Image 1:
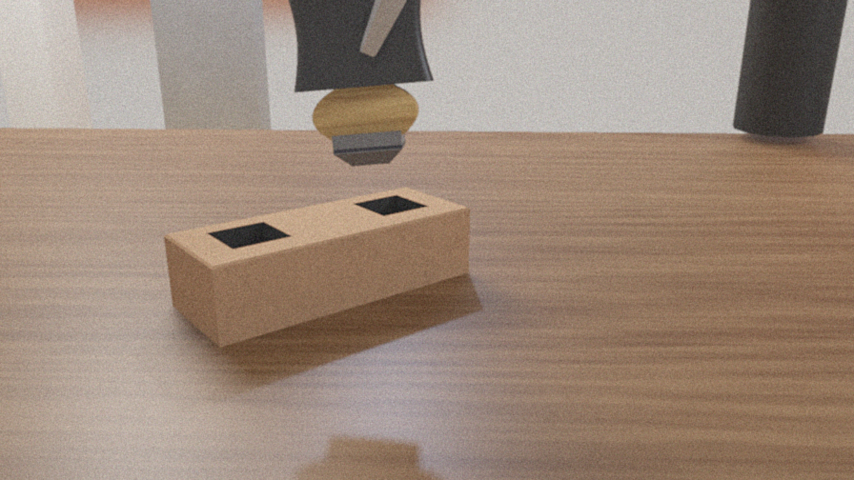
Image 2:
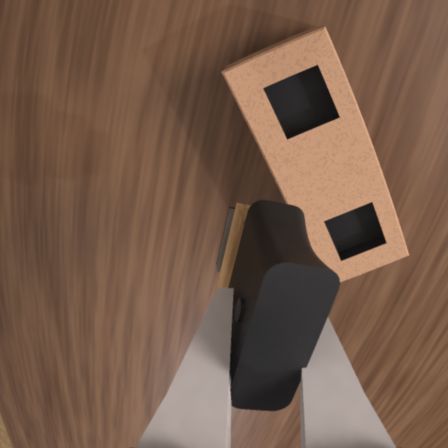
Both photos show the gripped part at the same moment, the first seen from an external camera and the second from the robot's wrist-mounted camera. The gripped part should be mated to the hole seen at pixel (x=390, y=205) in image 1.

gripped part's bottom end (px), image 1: (372, 163)
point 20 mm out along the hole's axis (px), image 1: (389, 161)
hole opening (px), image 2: (356, 232)
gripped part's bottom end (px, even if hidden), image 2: (252, 235)
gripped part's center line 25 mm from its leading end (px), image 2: (259, 267)
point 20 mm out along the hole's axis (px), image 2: (364, 254)
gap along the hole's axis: 30.8 mm
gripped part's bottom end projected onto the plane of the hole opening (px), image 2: (254, 202)
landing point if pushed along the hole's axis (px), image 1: (374, 242)

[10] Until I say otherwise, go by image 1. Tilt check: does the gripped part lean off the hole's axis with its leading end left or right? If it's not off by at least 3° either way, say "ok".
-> right

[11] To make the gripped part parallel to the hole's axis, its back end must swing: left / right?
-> right

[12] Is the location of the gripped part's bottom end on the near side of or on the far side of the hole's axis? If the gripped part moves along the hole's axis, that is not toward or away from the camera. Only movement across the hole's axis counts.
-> near side

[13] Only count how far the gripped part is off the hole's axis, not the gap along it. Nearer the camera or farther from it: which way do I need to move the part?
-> Farther from it.

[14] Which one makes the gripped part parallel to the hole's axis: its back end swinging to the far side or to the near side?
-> near side

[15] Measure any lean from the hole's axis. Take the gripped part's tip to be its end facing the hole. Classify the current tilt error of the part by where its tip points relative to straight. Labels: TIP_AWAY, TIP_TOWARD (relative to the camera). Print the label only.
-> TIP_TOWARD

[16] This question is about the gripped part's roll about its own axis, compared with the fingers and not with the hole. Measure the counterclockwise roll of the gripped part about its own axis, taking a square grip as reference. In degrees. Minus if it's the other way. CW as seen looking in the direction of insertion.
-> -15

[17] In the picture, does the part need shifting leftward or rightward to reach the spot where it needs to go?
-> It needs shifting rightward.

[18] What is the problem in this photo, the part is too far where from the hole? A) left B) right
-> A

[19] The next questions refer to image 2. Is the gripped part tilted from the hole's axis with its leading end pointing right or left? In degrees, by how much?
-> 8° left

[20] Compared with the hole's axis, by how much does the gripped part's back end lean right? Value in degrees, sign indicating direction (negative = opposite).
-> +8
